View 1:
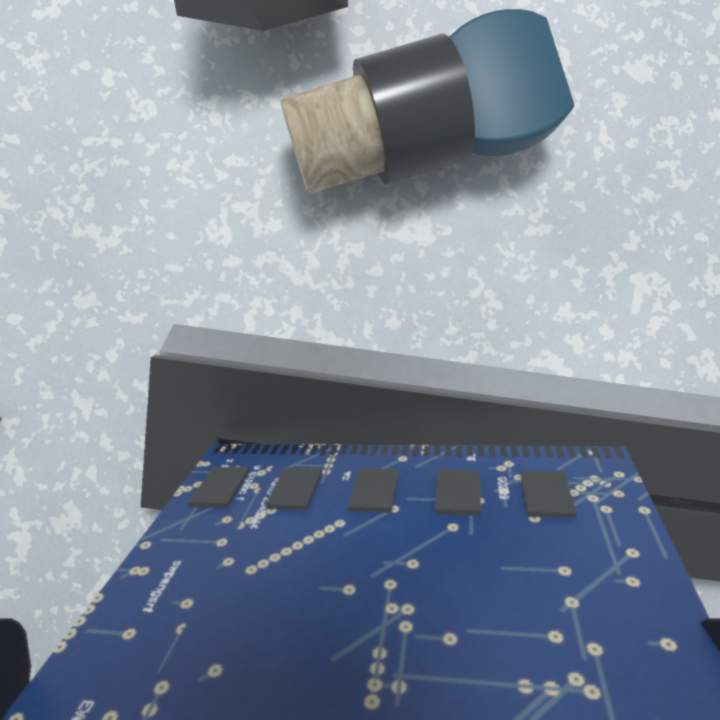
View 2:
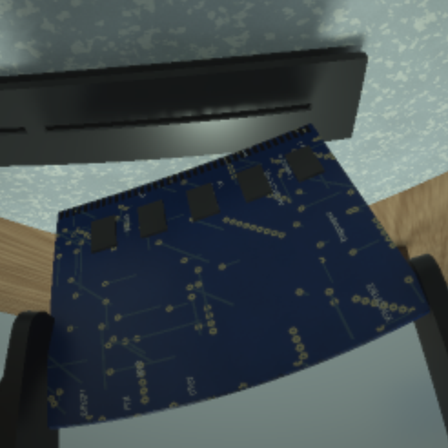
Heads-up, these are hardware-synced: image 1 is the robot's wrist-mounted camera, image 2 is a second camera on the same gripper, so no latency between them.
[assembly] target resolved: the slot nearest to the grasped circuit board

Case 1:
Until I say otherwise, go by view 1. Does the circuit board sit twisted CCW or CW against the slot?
It sits twisted 12° CCW.
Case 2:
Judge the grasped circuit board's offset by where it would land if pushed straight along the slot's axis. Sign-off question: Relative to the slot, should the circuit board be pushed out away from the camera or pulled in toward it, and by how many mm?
Out away from the camera, 9 mm
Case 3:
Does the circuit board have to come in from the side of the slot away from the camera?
No
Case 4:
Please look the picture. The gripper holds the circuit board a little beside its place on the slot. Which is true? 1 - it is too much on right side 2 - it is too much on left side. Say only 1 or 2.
1
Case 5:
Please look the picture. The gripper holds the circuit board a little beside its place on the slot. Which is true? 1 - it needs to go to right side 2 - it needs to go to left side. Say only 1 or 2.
2
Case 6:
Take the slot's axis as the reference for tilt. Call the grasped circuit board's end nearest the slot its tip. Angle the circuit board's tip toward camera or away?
away
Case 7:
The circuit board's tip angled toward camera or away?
toward
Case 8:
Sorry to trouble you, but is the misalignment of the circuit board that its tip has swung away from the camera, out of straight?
No
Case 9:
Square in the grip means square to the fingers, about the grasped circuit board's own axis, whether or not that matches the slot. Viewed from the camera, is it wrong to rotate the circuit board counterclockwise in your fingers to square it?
Yes
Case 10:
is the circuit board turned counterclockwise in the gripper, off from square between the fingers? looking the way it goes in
yes
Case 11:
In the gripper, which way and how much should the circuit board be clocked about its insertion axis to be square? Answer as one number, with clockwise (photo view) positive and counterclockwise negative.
5°
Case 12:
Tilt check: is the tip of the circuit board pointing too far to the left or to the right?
right
